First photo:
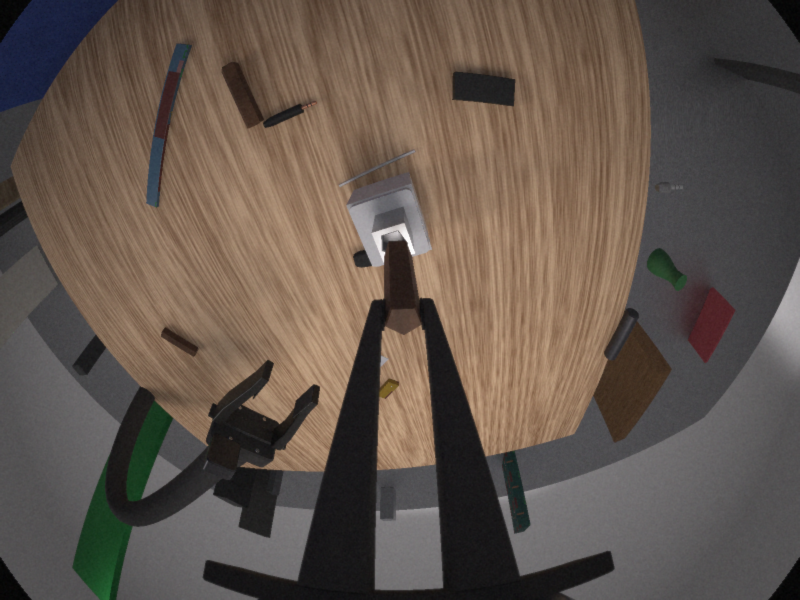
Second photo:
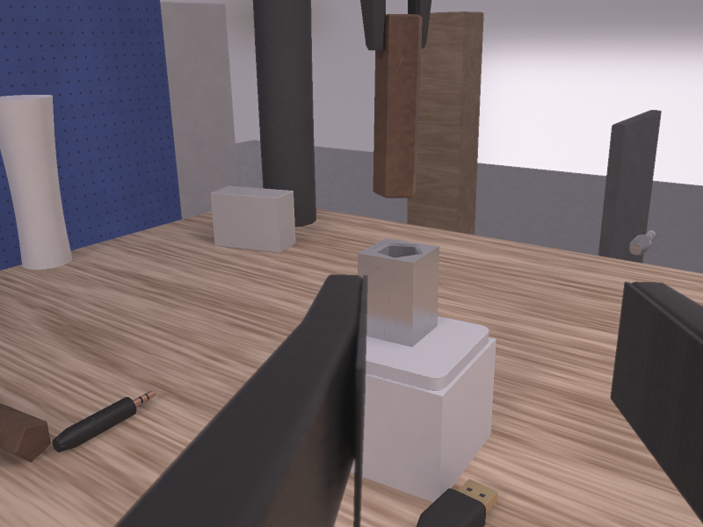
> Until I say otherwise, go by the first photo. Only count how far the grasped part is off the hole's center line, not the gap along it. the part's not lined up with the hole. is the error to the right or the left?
to the right

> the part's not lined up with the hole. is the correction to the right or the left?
to the left

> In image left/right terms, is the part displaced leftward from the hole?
No

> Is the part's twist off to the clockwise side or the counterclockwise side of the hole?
clockwise

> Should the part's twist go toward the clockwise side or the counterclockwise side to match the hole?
counterclockwise

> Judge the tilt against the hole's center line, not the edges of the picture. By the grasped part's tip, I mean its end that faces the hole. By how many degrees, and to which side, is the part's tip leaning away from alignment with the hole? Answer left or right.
2 degrees, left

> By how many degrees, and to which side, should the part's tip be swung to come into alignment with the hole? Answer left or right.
2 degrees, right

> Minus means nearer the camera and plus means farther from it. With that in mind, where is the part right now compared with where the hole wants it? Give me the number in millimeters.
-4.8 mm

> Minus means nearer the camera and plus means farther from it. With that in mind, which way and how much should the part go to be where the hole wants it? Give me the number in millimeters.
+4.8 mm

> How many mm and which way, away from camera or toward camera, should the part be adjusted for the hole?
4.8 mm away from the camera.
